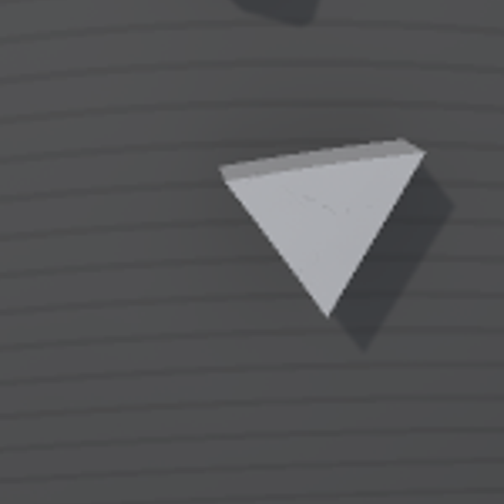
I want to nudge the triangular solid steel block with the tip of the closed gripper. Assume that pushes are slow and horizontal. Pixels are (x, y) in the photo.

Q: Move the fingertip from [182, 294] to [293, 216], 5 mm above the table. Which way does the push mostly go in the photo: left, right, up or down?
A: right

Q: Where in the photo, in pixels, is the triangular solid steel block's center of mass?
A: [319, 207]

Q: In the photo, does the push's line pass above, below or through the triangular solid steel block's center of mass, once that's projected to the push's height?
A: Through it

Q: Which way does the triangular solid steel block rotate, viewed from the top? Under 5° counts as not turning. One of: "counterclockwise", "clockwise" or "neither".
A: neither
